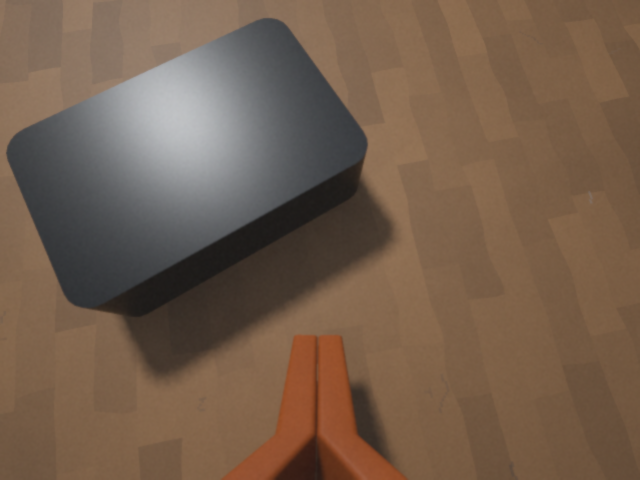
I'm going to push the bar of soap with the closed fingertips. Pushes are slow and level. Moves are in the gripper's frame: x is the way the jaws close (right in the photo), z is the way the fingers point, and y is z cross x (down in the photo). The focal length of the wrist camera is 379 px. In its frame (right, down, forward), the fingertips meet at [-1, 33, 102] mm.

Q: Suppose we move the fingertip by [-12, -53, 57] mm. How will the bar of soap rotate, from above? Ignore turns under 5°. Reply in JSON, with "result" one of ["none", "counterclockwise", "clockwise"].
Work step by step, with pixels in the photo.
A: The push goes from [317, 363] to [284, 114].
In the photo, it goes mostly up.
The center of mass is at [202, 167]. Projected to the push's height, it's at [204, 171].
The push's line passes right of the center of mass.
Pushing up, right of the center of mass, turns it counterclockwise.
Answer: {"result": "counterclockwise"}

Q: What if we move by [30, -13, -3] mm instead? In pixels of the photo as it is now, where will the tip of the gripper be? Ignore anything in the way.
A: [440, 338]
